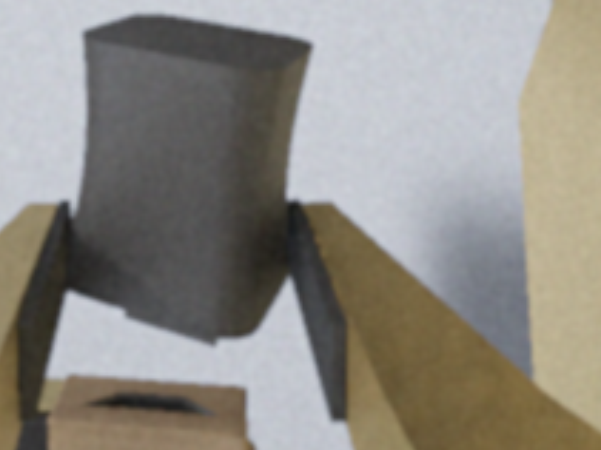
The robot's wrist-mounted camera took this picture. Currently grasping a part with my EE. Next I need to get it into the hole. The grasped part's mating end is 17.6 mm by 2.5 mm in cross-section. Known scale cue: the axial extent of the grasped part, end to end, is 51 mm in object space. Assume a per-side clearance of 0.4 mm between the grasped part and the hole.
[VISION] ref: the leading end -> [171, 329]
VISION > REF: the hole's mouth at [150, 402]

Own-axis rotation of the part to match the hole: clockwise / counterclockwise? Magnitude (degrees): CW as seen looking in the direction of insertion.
15° counterclockwise
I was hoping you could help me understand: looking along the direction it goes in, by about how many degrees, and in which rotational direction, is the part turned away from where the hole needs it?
15° clockwise
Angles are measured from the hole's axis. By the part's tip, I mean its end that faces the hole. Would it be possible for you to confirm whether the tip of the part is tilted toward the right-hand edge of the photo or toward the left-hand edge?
It is tilted toward the left-hand edge.
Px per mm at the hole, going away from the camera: 3.8
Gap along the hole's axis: 12.9 mm
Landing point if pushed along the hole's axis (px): [172, 400]
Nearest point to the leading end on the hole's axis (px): [149, 331]
